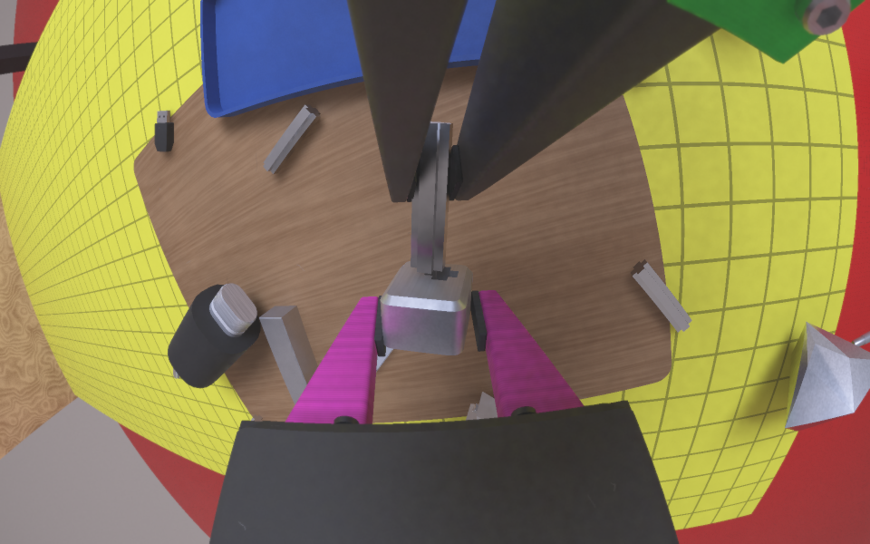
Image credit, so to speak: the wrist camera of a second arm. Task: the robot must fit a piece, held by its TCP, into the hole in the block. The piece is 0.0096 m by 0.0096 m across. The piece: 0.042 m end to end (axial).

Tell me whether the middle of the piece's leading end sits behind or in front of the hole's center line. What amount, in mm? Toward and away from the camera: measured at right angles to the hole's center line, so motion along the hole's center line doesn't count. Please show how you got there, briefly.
Tip at (428, 266), hole at (441, 273)
Gap along the axis ≈ 1.8 mm
Pushed straight in, it lands at (427, 271)
Its miss has a component of 1.1 px away from the viewer
Scale that way ≈ 1.37 px/mm
Offset = 1.1 / 1.37 = 0.8 mm
Final answer: Behind, 0.8 mm

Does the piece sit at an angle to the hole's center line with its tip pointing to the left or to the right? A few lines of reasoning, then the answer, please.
Tip at (428, 266)
30 mm back along its center line: (432, 166)
If it were straight, that would be at (428, 165)
The difference has a component of 4.0 px to the right
At about 3.68 px/mm, that's 4.0 / 3.68 = 1.1 mm
Its rear end leans asin(1.1 / 30) = 2° that way, so its tip points to the left
Final answer: Left

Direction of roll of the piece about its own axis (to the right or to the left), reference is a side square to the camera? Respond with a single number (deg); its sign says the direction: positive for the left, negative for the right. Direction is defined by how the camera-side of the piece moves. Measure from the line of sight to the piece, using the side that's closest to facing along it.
13

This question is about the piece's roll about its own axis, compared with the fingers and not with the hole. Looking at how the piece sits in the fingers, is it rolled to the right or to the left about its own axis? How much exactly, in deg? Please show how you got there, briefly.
Across its tip, its midline runs from (412, 264) to (443, 268)
Square in the fingers, that would run from (412, 266) to (443, 265)
So it's rolled about 22° to the left
Final answer: Left, 22 deg

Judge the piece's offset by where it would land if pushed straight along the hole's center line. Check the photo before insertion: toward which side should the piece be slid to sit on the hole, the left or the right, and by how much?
The right, 4.1 mm

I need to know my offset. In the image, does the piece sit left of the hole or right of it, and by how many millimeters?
Left of it, 4.1 mm

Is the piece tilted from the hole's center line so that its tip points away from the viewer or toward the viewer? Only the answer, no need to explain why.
Away

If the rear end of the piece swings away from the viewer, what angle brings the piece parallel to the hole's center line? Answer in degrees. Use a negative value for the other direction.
2
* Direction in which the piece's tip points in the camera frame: [-0.03, 0.89, 0.45]
